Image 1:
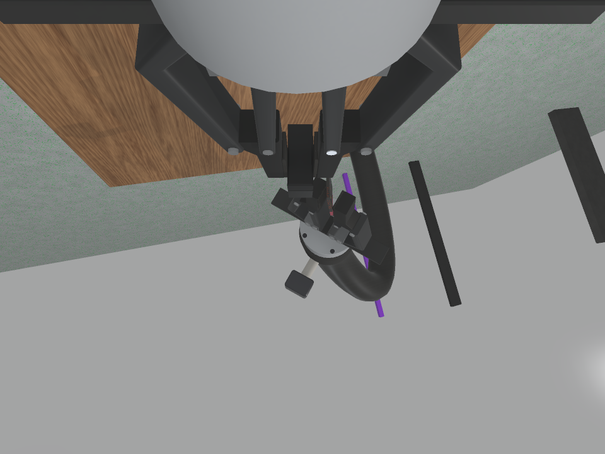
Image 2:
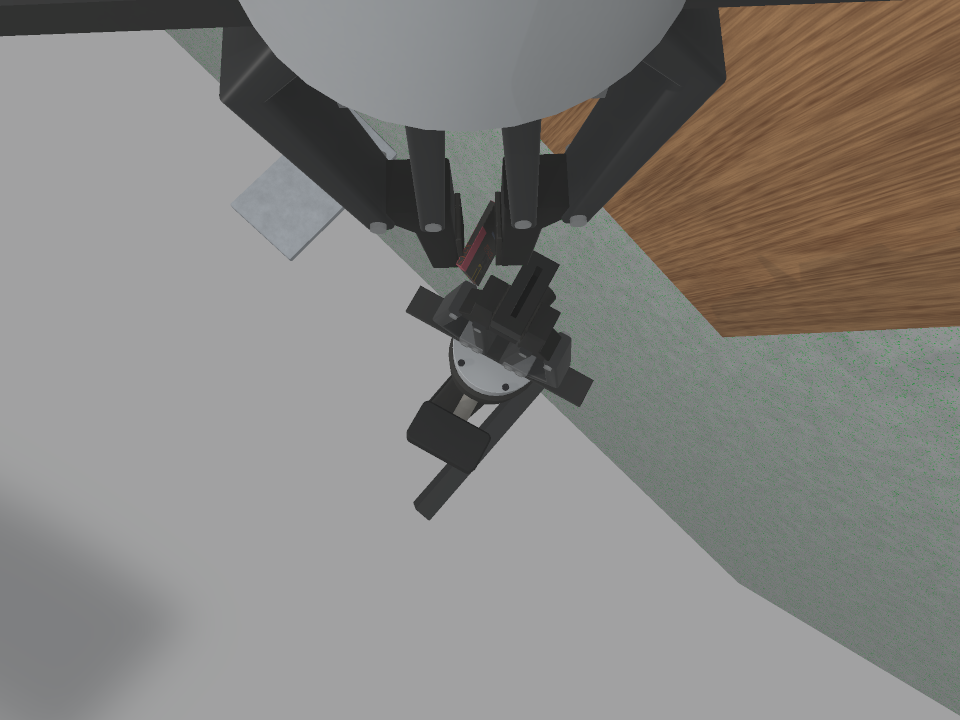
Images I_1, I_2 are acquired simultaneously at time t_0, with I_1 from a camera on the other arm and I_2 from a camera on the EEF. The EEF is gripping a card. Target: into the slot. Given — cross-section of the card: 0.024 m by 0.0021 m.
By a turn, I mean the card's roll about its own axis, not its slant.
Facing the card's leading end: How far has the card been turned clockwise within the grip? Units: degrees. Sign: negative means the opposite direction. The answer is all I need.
-31
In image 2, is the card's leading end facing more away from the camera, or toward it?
Away
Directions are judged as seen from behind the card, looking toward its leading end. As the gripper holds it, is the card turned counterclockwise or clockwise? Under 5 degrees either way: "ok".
Clockwise
